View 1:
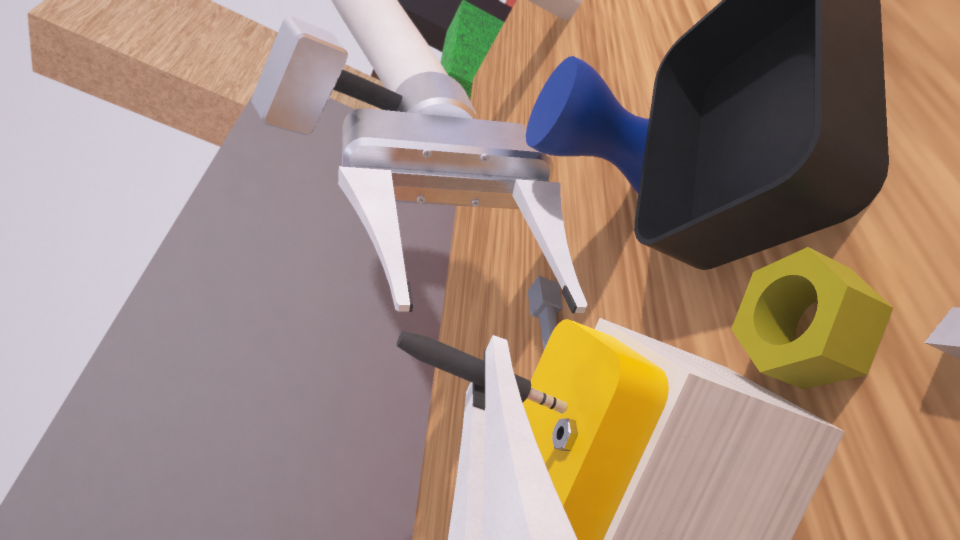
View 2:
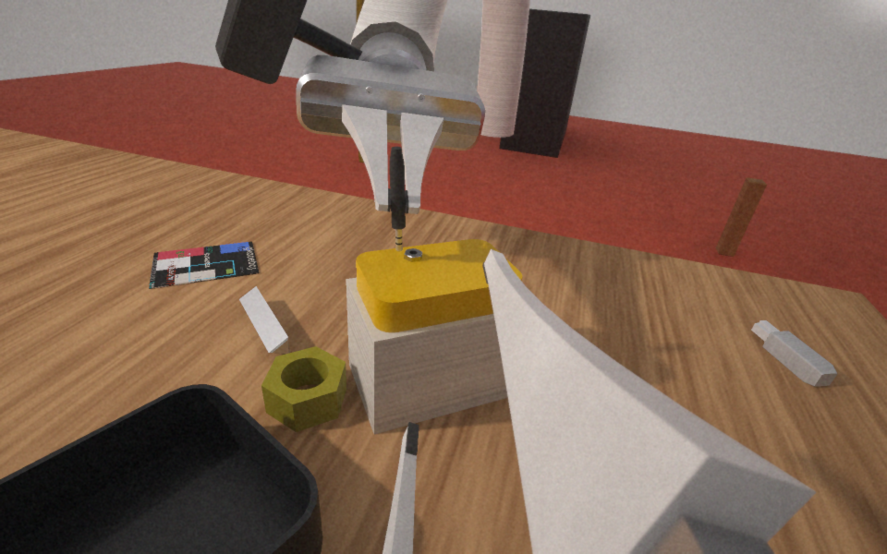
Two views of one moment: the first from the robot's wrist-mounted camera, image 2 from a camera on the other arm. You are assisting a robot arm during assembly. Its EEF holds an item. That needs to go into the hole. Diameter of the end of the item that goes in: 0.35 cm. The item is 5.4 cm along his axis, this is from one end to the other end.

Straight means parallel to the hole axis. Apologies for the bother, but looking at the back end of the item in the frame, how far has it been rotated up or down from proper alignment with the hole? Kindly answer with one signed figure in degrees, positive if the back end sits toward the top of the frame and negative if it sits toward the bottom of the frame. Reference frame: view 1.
+4°
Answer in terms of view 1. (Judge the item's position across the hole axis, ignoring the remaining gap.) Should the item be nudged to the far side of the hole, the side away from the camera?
Yes
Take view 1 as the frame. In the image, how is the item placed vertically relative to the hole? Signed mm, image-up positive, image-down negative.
+7 mm
